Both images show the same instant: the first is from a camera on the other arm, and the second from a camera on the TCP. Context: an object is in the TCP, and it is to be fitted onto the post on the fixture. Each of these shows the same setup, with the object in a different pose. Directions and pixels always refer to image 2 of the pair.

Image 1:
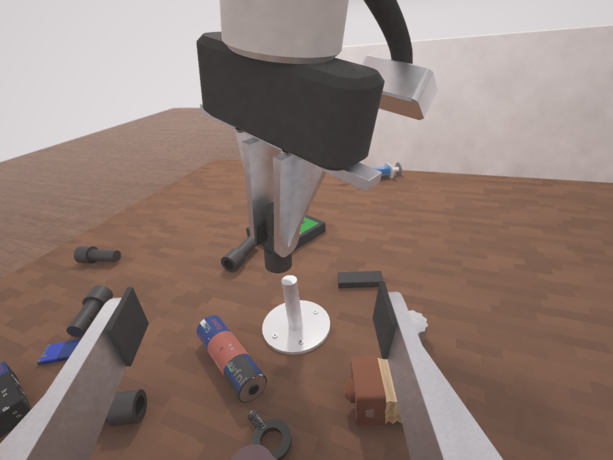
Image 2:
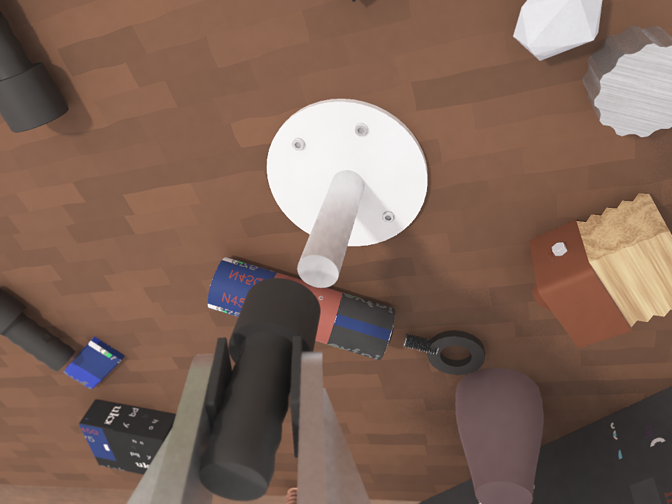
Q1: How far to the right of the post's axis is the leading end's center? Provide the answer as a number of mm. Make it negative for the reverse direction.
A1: -5.2
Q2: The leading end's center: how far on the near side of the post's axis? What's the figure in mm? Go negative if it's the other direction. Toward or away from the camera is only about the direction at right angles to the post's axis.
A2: -4.0
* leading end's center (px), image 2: [283, 307]
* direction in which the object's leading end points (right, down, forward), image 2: [0.11, -0.58, 0.81]

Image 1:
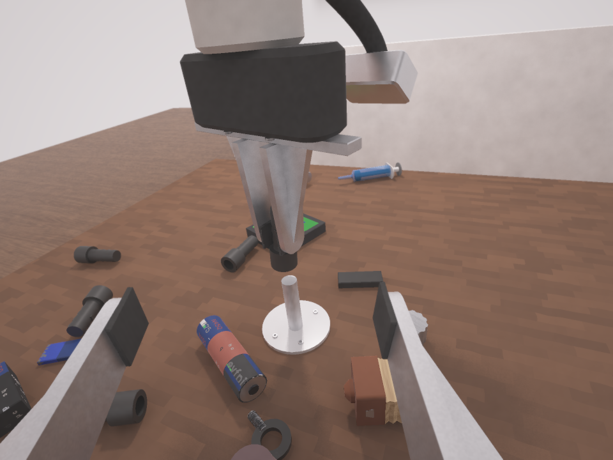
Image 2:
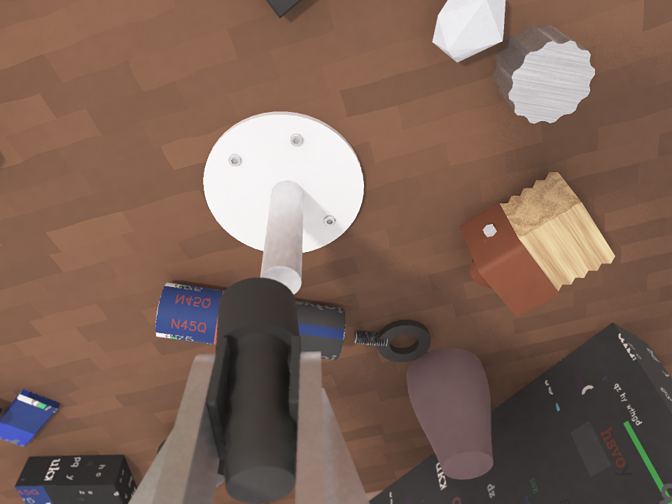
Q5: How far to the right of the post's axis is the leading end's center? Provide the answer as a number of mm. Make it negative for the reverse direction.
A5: -5.2
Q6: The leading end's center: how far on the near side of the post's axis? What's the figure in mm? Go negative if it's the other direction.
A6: 1.6
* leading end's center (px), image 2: [257, 305]
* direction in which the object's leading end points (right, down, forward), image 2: [-0.13, -0.61, 0.78]
